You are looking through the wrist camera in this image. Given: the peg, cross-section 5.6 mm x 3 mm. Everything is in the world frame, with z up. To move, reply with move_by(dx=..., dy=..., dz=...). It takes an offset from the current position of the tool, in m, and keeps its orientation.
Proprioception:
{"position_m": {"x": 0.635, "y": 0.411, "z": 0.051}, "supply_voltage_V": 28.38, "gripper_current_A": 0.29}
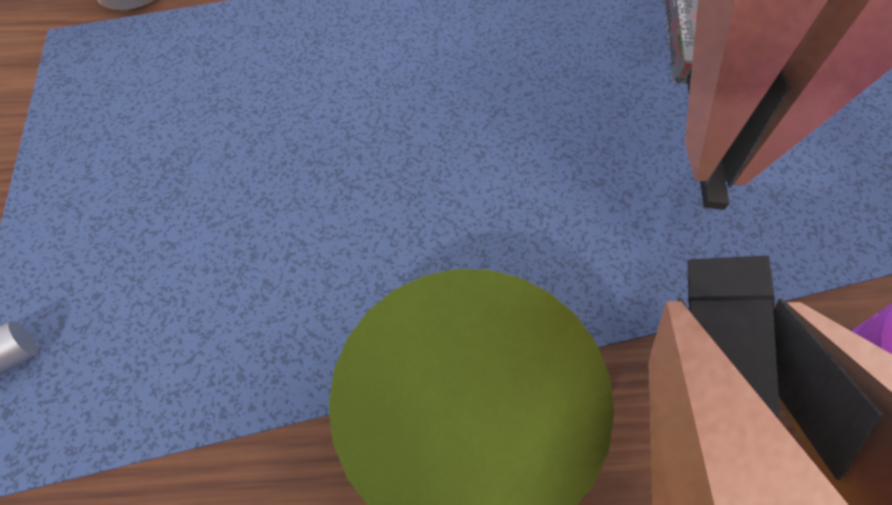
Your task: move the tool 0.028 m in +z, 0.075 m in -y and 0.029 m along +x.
move_by(dx=0.029, dy=-0.075, dz=0.028)
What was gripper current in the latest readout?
0.29 A
